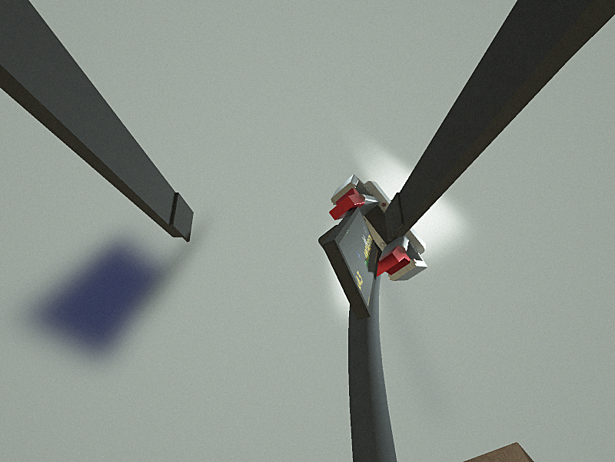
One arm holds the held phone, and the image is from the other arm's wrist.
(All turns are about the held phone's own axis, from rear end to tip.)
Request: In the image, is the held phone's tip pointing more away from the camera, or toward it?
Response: Toward
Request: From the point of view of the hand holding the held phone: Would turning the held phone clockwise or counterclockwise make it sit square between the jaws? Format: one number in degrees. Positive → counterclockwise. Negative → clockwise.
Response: -15.4
